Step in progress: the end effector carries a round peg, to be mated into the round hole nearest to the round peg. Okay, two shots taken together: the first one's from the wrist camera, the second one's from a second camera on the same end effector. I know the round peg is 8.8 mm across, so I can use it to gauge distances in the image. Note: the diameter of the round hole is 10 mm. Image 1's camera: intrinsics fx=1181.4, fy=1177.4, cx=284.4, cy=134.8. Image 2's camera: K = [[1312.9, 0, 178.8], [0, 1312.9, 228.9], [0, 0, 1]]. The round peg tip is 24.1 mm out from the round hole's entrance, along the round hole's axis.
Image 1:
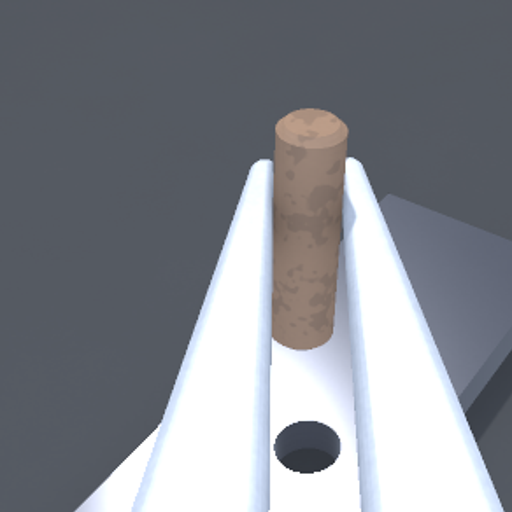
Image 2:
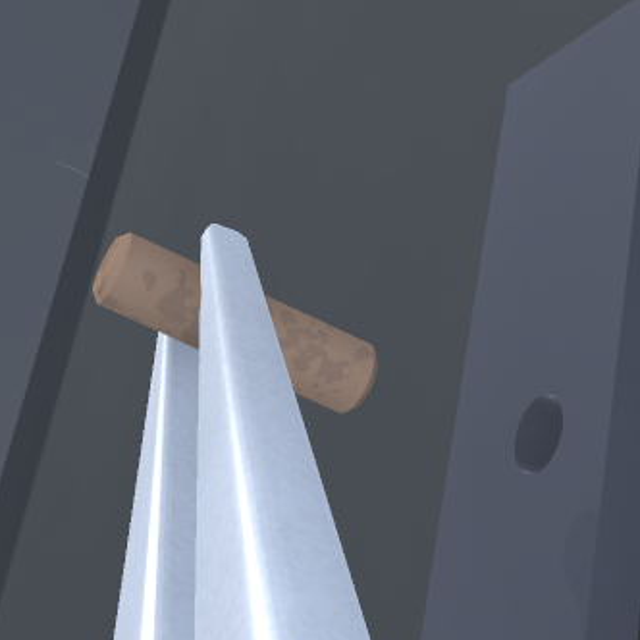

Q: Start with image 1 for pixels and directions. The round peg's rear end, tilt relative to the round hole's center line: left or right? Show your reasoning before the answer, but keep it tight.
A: Tip at (300, 333)
30 mm back along its center line: (310, 146)
If it were straight, that would be at (294, 156)
The difference has a component of 16.5 px right
At about 8.2 px/mm, that's 16.5 / 8.2 = 2.0 mm
Its rear end leans asin(2.0 / 30) = 4° that way, so its tip points left
Answer: right
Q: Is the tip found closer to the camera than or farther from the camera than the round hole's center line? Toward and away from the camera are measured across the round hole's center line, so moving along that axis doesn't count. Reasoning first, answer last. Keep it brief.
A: Image 1: tip at (300, 333), round hole at (307, 446)
Image 2: tip at (361, 381), round hole at (538, 434)
Let g be the gap along the axis, d the offset away from image 1's camera, and s the offset to the right in image 1
s ≈ -0.5 mm
In image 1 it looks 14.9 mm out along the axis: 0.64 g + 0.77 d = 14.9
In image 2 it looks 20.6 mm out along the axis: 0.86 g + 0.41 d - 0.3 s = 20.6
Solving: g = 24.1 mm, d = -0.7 mm
Answer: closer
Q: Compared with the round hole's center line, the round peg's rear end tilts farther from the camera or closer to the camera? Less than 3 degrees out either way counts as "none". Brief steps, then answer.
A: Tip at (300, 333)
30 mm back along its center line: (310, 146)
If it were straight, that would be at (294, 156)
The difference has a component of 10.7 px farther from the camera
At about 4.84 px/mm, that's 10.7 / 4.84 = 2.2 mm
Its rear end leans asin(2.2 / 30) = 4° that way, so its tip points closer to the camera
Answer: farther
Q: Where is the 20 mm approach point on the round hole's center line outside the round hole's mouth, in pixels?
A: (304, 351)
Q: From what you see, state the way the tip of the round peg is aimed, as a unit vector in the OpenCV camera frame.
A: [-0.04, 0.85, 0.52]
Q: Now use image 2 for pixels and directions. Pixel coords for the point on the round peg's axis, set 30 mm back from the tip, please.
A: (133, 277)
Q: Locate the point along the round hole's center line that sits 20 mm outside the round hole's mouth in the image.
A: (393, 385)
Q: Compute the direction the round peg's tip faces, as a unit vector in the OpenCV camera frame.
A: [0.89, 0.42, 0.21]
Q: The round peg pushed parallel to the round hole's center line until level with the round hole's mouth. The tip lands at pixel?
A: (537, 440)
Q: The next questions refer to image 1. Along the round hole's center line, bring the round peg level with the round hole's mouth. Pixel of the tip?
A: (304, 450)
